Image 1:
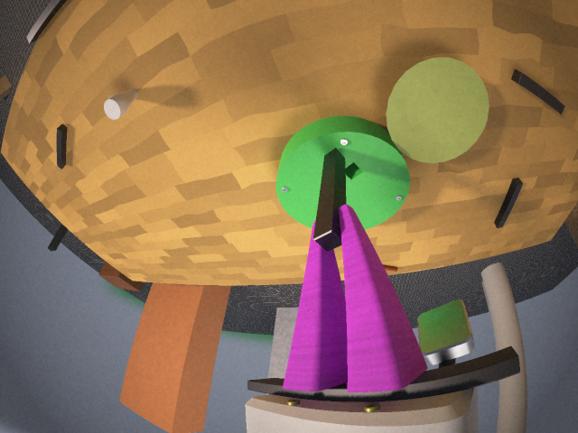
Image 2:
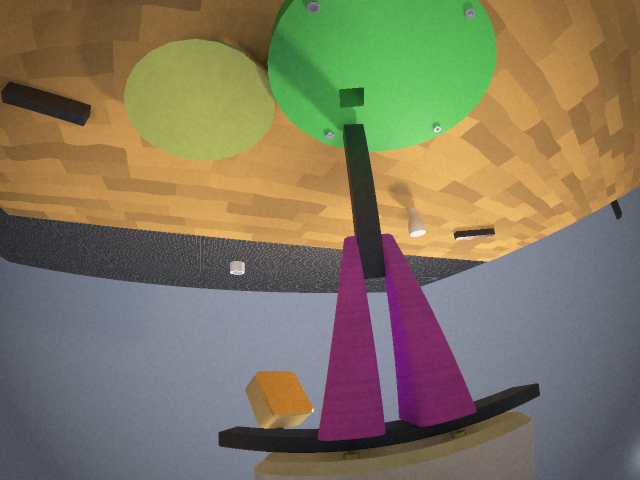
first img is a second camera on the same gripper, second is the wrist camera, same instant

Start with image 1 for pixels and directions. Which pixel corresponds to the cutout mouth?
(352, 171)
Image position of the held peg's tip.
(334, 156)
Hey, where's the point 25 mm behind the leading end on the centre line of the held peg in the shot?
(333, 174)
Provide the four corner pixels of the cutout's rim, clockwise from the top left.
(341, 171), (353, 162), (363, 171), (351, 179)
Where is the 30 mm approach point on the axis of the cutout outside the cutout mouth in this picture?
(356, 198)
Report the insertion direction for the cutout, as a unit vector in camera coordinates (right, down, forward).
[0.10, -0.76, 0.65]
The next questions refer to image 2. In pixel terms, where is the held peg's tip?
(352, 129)
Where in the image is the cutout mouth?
(351, 97)
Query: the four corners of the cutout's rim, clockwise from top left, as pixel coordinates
(339, 89), (364, 87), (363, 105), (340, 108)
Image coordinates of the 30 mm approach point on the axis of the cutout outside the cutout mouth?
(362, 137)
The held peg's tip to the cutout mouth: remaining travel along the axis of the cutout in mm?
2.2 mm
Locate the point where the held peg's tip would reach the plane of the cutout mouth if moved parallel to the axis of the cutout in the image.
(352, 127)
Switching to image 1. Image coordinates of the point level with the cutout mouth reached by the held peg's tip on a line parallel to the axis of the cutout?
(334, 154)
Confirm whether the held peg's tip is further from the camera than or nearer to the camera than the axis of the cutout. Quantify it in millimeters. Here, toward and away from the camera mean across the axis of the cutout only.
17.8 mm nearer
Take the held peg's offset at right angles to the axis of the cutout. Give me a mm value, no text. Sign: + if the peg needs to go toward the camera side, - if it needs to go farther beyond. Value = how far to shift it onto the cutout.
-17.8
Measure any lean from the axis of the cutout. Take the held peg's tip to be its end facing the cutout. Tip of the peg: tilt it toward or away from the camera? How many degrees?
Toward, 7°
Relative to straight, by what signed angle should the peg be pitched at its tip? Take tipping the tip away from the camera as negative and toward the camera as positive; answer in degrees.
+7°
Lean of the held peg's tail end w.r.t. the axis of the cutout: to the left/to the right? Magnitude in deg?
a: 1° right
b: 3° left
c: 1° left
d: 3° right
b
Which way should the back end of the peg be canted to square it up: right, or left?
It should be canted right.
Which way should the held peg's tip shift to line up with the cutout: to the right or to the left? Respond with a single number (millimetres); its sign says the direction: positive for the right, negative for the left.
12.0
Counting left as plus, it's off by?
12.0 mm
